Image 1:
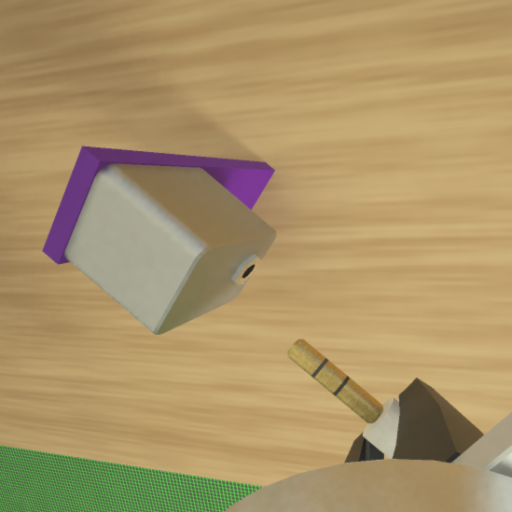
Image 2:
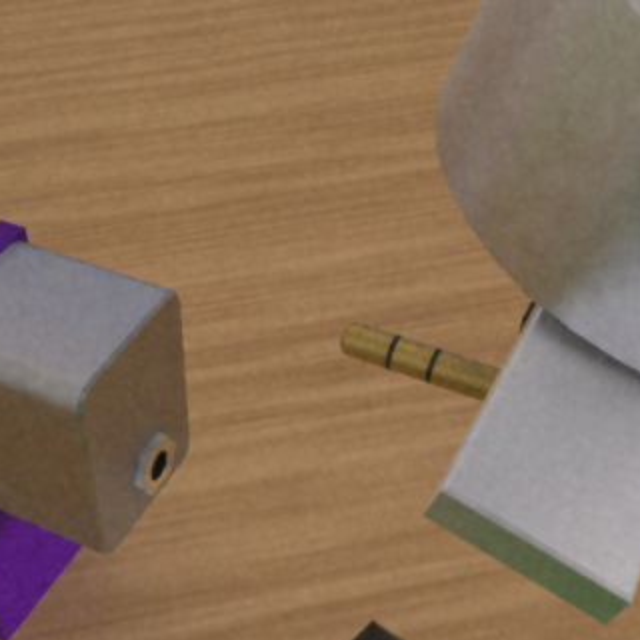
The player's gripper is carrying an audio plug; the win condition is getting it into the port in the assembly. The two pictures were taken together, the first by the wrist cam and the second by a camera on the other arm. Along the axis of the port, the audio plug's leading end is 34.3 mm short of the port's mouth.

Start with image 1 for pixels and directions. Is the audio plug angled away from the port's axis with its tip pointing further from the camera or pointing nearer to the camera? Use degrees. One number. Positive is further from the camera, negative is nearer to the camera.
-1
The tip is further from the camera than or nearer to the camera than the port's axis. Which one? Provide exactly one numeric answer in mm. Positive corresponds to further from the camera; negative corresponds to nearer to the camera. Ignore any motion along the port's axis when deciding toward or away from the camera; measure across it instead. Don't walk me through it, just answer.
-40
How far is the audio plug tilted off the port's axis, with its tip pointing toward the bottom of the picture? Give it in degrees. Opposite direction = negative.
1
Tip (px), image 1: (292, 345)
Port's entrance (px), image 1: (248, 271)
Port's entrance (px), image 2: (159, 465)
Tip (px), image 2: (345, 336)
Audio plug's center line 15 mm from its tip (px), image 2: (423, 362)
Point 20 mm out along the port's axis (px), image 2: (243, 498)
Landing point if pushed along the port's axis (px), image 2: (179, 283)
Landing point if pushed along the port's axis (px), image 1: (197, 264)
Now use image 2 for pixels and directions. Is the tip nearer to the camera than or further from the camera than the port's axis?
Nearer
